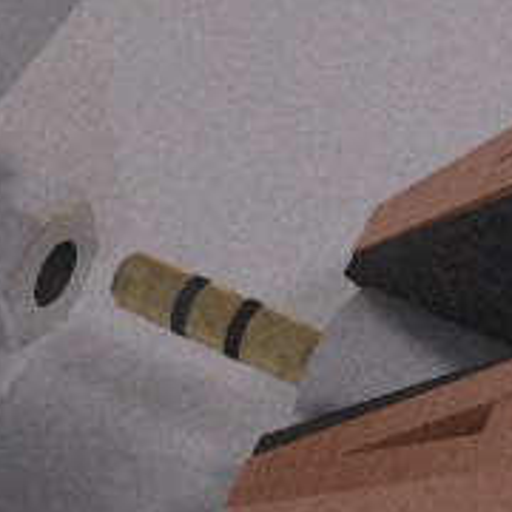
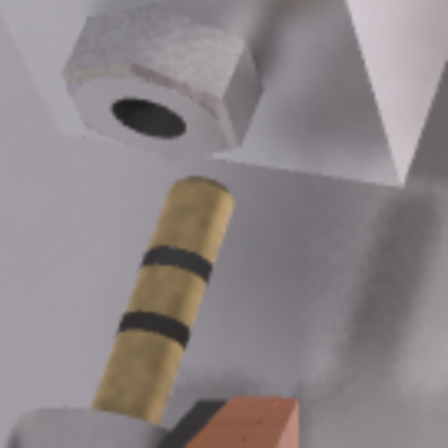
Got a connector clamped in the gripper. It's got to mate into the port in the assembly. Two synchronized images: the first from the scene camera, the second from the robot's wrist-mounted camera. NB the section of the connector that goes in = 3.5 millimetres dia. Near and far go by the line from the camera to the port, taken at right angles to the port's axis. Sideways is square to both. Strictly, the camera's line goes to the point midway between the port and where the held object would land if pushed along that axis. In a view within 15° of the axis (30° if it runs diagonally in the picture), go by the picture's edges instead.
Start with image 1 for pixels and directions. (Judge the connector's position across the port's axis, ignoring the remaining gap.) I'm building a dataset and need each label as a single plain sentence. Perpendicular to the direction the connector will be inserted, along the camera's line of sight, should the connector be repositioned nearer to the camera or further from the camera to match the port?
It should be repositioned nearer to the camera.
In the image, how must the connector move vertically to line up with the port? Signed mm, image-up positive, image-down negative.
-1.5 mm
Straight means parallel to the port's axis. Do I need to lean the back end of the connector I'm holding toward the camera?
Yes.
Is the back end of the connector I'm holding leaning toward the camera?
No.
